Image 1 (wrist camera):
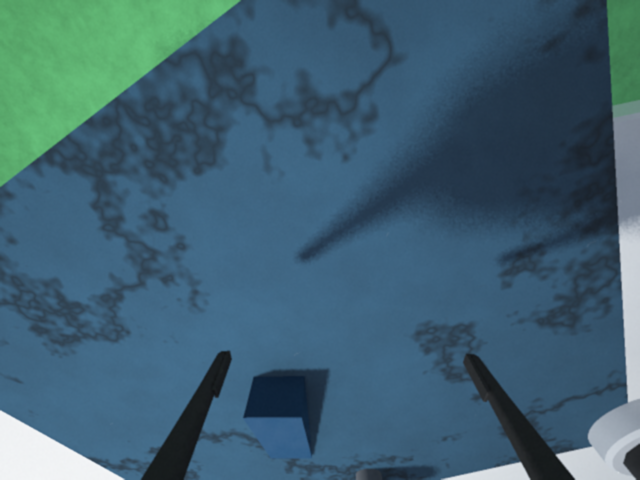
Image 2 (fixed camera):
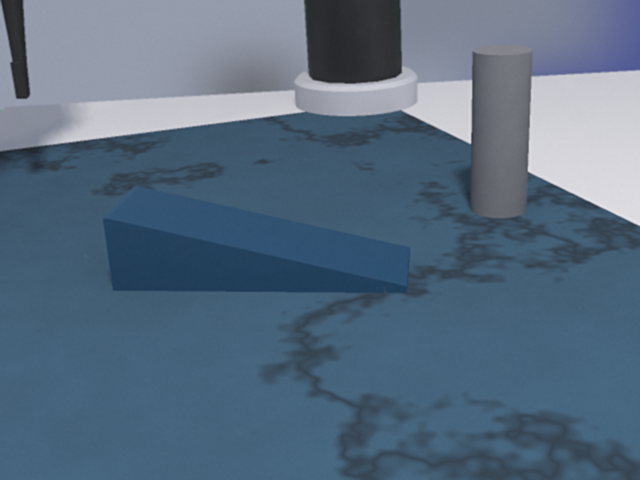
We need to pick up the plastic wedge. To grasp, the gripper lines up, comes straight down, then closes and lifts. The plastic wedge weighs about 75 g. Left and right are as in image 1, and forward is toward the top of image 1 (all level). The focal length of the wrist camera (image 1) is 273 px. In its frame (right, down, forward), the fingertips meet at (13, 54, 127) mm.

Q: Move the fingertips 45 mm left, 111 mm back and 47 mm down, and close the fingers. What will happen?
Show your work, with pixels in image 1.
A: Open fingertips: (214, 400) and (347, 402)
Their height above the table: 6 mm
Way in: clear.
The fingers overlap it by 21 mm from their tips.
Width at the pads: 40 mm
Once gripped, the pads press on it head-on.
Weight: about 75 g
Center of mass: (282, 422), 20 mm horizontally from the middle of where it's gripped
The pads can hold that.
Answer: It's held firmly, and lifts cleanly.

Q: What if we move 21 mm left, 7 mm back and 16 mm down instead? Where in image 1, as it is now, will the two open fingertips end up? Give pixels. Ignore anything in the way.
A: (203, 338) and (406, 341)

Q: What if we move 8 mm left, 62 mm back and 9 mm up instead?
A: (228, 447) and (427, 451)

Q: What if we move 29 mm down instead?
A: (246, 311) and (440, 313)
